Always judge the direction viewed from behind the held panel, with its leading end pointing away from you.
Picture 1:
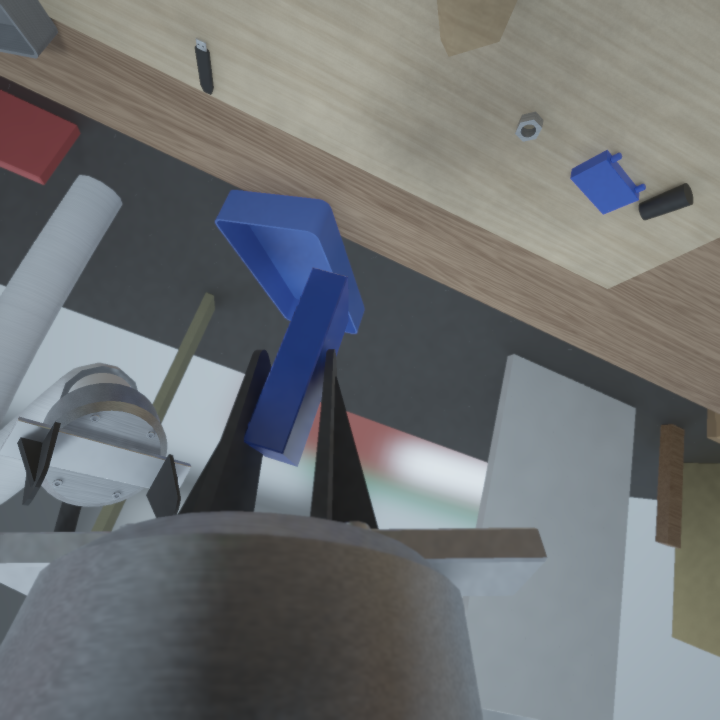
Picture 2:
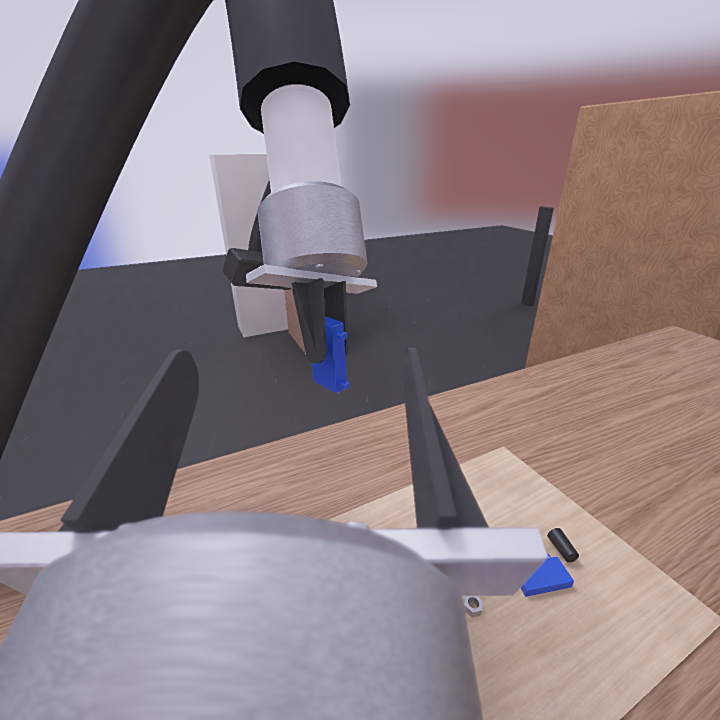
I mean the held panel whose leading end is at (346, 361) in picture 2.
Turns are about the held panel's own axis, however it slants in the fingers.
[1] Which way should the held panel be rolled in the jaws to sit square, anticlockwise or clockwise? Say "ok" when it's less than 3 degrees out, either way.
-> anticlockwise

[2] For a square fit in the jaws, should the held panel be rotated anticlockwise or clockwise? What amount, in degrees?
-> 17 degrees anticlockwise
